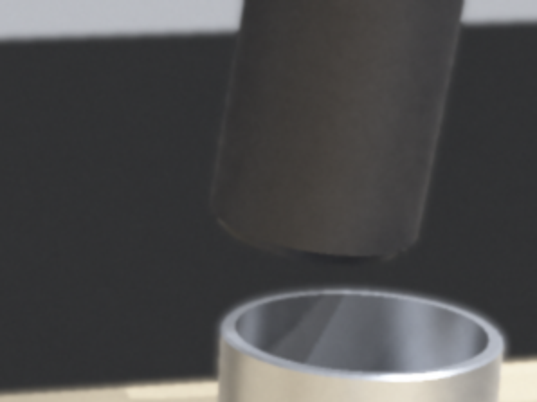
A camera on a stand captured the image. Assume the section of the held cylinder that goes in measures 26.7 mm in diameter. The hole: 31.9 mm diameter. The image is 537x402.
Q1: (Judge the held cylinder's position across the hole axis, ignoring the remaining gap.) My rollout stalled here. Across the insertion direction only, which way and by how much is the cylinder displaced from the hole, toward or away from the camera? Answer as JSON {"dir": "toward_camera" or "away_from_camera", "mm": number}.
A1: {"dir": "away_from_camera", "mm": 6.3}

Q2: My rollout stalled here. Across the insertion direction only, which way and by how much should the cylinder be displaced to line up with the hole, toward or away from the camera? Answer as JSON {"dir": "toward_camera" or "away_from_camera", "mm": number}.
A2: {"dir": "toward_camera", "mm": 6.3}

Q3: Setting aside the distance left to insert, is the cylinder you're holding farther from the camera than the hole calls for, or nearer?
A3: Farther

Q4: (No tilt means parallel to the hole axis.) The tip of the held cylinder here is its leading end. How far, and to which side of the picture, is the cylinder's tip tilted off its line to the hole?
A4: 6.6° to the left

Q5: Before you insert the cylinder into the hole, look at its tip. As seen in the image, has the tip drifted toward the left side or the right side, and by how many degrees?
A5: The left side, 6.6 degrees

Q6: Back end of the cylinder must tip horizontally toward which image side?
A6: Left

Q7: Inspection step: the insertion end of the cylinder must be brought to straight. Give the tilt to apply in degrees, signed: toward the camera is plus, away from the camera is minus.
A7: 2.1°

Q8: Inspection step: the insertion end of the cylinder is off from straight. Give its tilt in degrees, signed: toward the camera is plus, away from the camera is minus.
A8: -2.1°

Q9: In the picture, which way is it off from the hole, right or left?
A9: left

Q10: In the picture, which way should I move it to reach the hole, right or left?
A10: right
